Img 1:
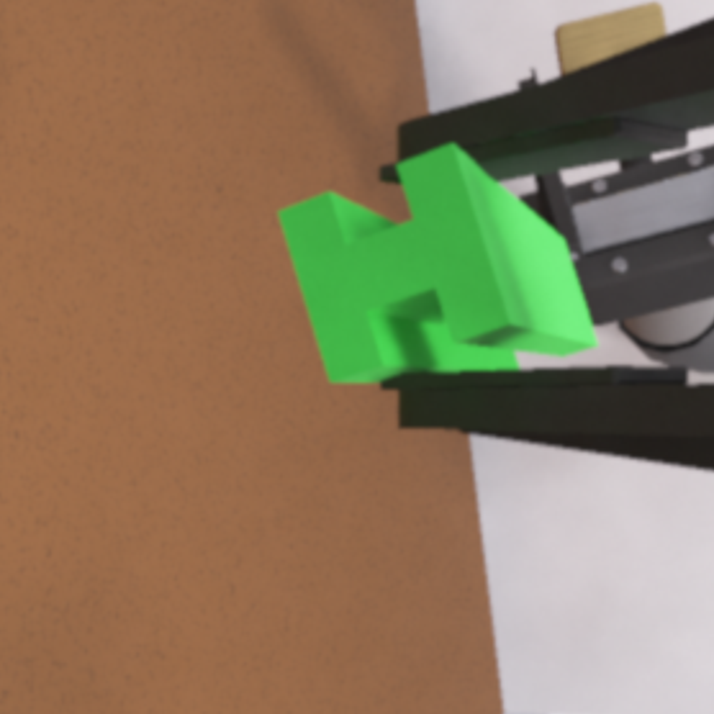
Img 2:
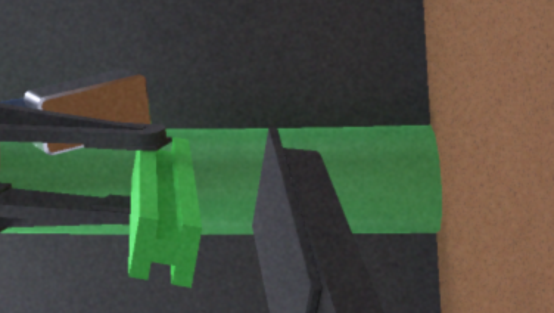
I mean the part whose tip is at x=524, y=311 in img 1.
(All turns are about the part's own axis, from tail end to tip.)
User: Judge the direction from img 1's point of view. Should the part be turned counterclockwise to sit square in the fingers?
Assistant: No

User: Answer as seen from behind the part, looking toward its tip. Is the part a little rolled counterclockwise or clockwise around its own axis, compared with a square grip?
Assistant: Counterclockwise

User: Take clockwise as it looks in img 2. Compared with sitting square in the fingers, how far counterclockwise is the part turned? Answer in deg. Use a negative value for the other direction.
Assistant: -17

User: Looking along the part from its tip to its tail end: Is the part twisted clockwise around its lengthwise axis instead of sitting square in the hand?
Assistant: Yes
